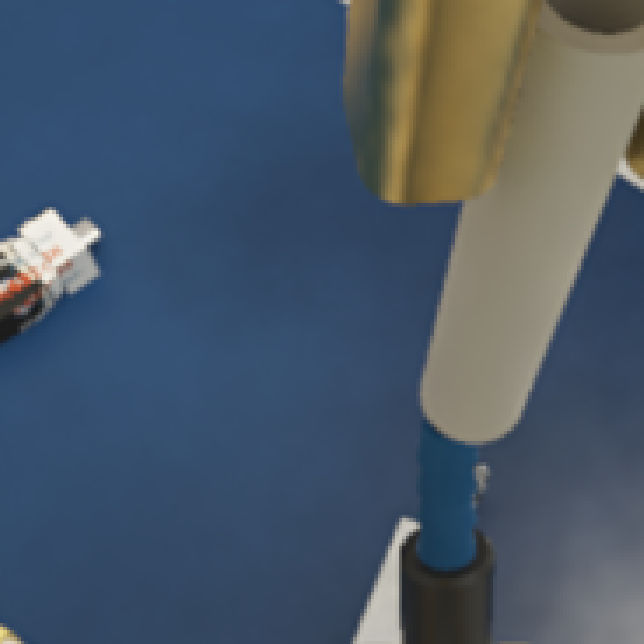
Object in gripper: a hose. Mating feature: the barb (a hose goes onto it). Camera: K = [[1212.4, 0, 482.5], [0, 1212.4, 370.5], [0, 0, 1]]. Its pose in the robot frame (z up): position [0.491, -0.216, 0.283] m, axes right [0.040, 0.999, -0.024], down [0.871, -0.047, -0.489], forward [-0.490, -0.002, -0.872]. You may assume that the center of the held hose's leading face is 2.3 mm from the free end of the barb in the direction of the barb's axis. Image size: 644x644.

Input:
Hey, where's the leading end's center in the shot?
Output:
(471, 398)
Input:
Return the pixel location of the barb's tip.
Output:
(447, 423)
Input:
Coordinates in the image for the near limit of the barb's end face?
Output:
(447, 438)
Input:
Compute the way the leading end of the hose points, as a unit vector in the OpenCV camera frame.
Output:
[-0.15, 0.48, 0.86]
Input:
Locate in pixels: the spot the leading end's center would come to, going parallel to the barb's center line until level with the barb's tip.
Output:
(471, 421)
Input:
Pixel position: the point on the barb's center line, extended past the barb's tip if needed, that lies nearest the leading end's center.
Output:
(448, 399)
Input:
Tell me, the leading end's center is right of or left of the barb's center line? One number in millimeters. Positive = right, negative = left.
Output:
+1.8
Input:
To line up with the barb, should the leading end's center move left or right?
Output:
left
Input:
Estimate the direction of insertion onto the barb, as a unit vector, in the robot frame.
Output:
[0.43, -0.06, -0.90]
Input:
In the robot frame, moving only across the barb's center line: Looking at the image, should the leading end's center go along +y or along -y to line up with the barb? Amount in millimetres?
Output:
1.8 mm -y
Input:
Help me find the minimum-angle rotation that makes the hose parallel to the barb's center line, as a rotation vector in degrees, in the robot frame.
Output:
[6, -26, 5]
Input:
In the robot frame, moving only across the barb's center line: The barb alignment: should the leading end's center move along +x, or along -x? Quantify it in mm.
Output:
0.1 mm +x
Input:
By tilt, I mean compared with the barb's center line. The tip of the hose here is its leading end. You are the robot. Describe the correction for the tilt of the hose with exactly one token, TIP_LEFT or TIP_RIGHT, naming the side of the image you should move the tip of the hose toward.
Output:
TIP_RIGHT
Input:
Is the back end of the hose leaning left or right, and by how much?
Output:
Right, 7°
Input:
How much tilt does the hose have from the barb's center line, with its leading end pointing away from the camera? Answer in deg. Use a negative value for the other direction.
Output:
+26
